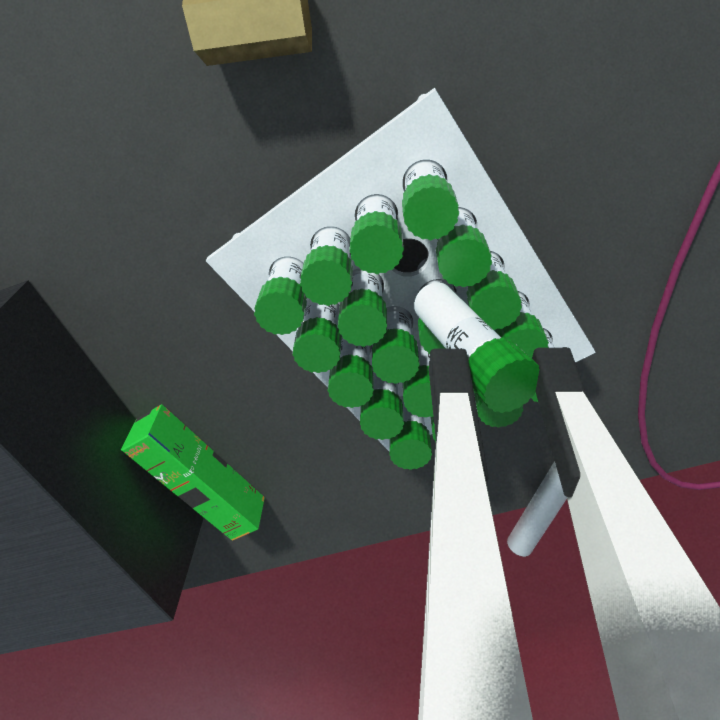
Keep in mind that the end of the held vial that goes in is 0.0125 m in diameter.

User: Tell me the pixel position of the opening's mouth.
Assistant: (408, 257)
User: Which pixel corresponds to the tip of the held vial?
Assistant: (432, 300)
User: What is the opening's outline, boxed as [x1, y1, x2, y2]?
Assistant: [387, 238, 429, 276]
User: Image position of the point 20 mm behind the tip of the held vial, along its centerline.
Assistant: (462, 332)
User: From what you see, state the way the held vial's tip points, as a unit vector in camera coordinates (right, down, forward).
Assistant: [-0.32, -0.53, 0.78]
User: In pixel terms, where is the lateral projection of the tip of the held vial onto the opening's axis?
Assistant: (412, 298)
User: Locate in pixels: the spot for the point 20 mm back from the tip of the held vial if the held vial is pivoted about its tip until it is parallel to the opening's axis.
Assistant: (437, 336)
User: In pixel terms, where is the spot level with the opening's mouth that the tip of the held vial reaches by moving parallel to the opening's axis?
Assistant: (425, 259)
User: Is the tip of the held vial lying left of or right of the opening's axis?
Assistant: Right
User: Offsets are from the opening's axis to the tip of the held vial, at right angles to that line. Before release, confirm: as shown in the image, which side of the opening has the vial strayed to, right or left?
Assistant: Right
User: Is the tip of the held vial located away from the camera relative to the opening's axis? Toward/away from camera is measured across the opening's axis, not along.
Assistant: Yes
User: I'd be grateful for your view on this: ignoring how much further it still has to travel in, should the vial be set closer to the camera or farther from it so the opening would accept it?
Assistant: closer
